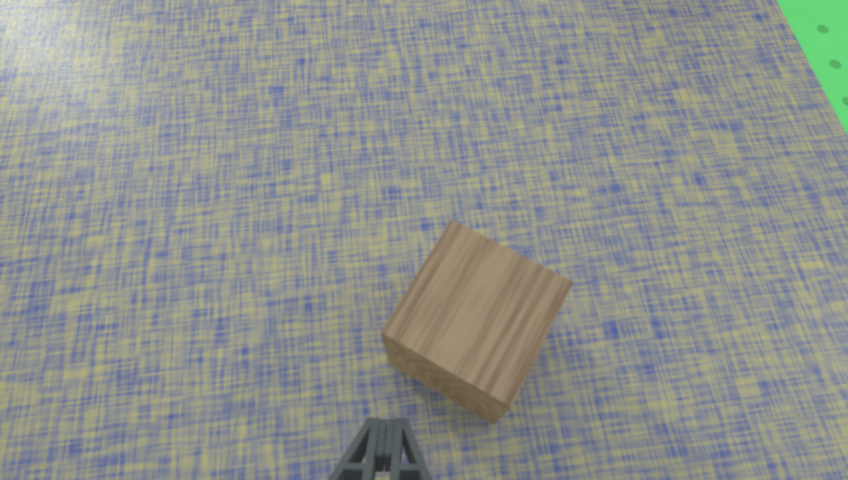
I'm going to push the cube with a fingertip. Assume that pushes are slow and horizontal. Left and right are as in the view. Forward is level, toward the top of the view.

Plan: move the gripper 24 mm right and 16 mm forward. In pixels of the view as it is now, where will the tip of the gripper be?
(470, 369)

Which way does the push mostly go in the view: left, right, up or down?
right

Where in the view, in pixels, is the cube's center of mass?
(473, 326)

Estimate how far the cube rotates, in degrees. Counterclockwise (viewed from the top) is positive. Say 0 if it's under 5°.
15

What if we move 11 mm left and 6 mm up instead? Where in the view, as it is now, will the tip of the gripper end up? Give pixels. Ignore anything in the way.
(346, 424)

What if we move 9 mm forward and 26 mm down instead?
(392, 408)

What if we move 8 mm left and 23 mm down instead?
(367, 434)
